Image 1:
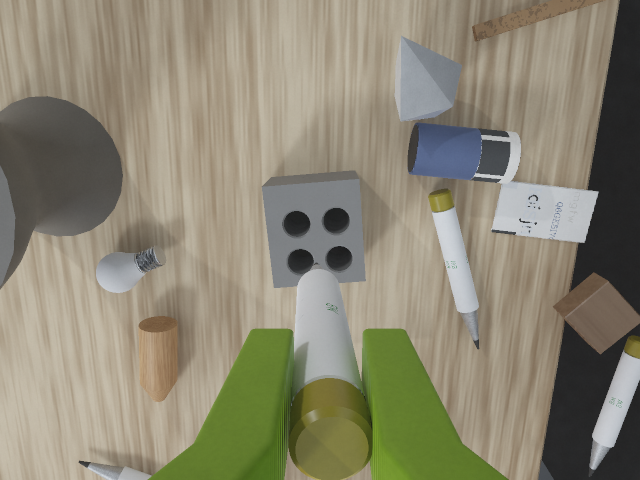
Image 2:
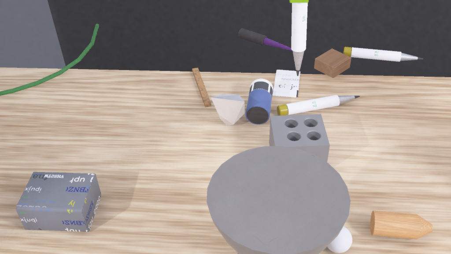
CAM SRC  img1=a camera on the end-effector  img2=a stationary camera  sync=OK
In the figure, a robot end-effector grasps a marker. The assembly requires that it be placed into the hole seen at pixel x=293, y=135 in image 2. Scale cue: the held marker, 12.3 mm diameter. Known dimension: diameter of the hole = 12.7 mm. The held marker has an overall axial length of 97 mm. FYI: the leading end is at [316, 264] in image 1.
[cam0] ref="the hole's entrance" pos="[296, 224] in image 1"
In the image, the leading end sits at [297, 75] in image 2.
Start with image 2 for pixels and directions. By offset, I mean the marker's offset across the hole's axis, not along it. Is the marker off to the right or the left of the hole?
It's off to the left.

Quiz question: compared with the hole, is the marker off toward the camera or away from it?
Away from it

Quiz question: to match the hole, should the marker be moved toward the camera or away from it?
Toward it

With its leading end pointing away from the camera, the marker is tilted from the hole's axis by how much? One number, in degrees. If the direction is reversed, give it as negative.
-2

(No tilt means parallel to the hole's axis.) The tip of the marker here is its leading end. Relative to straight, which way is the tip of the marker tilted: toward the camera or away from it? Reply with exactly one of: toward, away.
toward

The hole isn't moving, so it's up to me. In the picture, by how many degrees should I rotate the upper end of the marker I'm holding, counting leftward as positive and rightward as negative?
-3°

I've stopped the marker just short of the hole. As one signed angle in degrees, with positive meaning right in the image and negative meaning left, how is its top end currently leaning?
-3°
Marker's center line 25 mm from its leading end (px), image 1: [318, 287]
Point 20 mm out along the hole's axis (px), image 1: [293, 234]
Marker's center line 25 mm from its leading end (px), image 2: [298, 50]
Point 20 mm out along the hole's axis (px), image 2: [295, 119]
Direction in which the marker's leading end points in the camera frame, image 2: [0.06, 0.79, 0.61]
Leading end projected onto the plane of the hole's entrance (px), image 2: [293, 128]
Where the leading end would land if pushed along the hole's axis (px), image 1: [319, 224]
